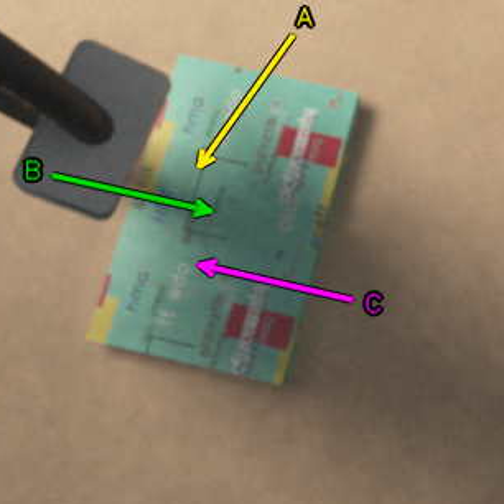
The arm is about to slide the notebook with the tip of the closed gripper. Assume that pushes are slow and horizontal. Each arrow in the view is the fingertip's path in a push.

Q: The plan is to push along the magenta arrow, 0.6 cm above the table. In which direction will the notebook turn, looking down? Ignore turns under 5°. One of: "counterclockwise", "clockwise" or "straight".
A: clockwise
